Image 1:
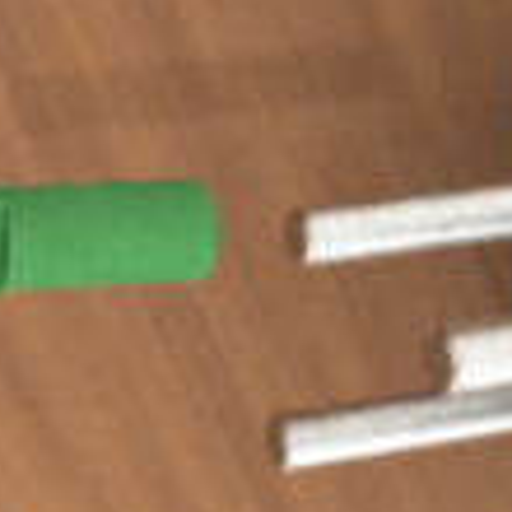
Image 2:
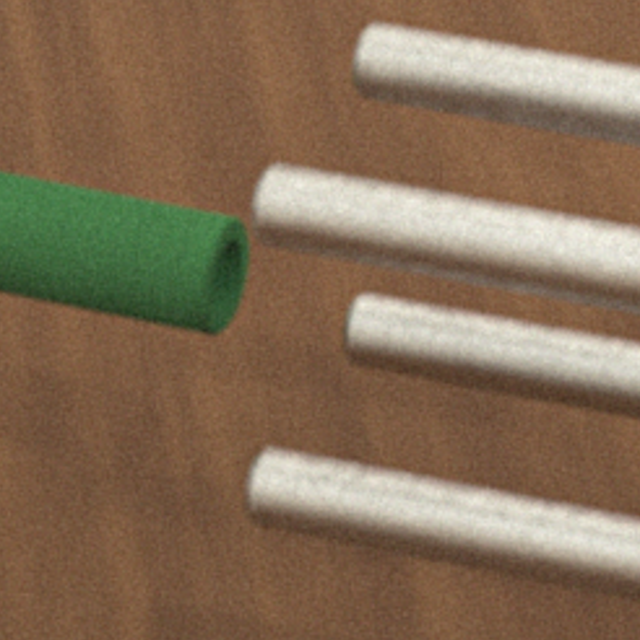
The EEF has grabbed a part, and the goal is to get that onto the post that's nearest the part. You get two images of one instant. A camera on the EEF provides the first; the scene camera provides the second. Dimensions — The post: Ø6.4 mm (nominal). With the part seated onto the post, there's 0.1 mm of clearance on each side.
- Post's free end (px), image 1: [295, 238]
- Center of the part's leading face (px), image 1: [197, 229]
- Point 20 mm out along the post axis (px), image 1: [122, 261]
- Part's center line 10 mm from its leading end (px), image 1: [107, 233]
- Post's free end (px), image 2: [351, 327]
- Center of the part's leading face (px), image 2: [227, 276]
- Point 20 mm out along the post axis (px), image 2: [128, 286]
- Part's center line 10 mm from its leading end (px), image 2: [120, 255]
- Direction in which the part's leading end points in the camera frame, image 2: [0.95, 0.18, -0.26]
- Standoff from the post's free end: 12 mm
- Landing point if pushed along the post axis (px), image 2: [362, 301]
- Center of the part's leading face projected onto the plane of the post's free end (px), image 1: [301, 215]
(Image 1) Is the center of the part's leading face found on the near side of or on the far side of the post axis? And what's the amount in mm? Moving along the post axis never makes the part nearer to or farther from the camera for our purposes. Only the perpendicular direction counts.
Near side, 2 mm
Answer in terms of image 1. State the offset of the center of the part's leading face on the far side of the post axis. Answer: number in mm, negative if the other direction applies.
-2
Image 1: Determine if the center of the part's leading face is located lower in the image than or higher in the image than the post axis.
Higher
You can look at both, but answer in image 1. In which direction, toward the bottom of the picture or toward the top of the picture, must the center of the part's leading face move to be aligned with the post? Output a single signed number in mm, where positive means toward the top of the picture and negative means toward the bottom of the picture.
-2
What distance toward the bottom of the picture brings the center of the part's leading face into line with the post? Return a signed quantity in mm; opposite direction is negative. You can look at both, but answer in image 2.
2
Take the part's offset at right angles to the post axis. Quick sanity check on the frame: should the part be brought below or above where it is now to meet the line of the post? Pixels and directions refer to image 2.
Below
